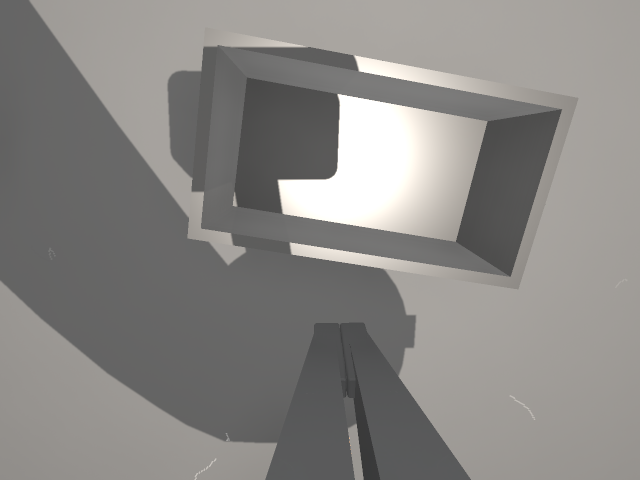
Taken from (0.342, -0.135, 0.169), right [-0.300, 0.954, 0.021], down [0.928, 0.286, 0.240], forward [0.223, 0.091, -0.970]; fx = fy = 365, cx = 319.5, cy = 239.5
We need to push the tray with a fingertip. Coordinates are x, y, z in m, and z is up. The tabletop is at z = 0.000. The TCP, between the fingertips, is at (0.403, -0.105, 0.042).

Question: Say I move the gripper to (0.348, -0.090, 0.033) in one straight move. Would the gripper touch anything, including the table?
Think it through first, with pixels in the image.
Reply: Path of the gripper's tip: (339, 330) to (420, 201)
Height above the table: 0.042 m to 0.033 m
After 0.028 m, a finger hits the tray at (418, 272).
Answer: Yes

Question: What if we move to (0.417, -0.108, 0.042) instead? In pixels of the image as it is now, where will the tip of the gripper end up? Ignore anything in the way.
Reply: (320, 359)

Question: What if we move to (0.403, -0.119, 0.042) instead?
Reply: (304, 320)

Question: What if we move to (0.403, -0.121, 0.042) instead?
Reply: (298, 319)

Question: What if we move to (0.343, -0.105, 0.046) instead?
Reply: (396, 180)
